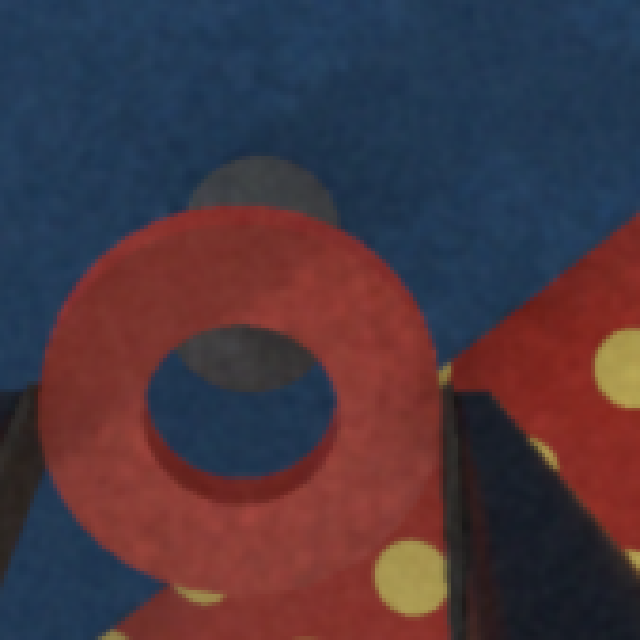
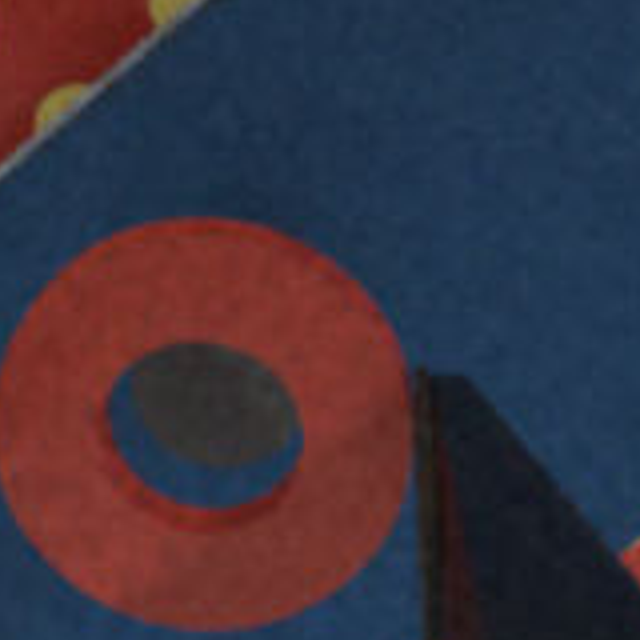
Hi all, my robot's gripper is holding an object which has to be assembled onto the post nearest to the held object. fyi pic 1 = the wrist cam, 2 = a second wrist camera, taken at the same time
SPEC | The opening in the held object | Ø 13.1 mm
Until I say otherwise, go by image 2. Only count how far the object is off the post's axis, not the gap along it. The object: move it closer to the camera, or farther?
Farther
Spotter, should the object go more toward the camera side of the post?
No
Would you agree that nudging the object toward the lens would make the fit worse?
Yes
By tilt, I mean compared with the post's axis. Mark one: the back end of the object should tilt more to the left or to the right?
right
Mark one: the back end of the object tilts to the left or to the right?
left
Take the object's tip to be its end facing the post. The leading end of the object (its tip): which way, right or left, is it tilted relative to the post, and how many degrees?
Right, 3°
